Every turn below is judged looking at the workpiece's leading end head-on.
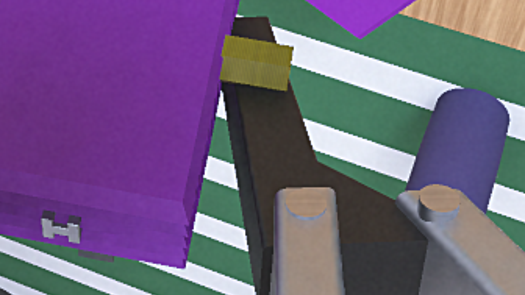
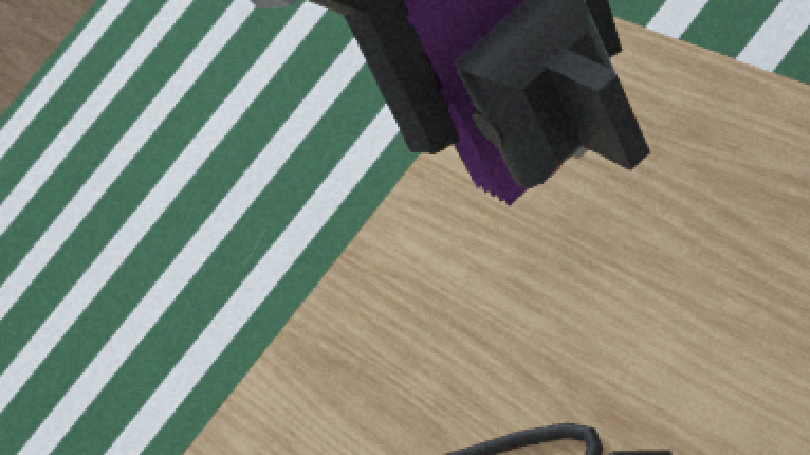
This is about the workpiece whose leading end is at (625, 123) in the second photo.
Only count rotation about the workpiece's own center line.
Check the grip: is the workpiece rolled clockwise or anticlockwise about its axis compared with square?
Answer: anticlockwise
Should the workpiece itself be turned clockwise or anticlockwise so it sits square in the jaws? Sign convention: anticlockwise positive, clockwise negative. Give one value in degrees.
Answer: -14.3
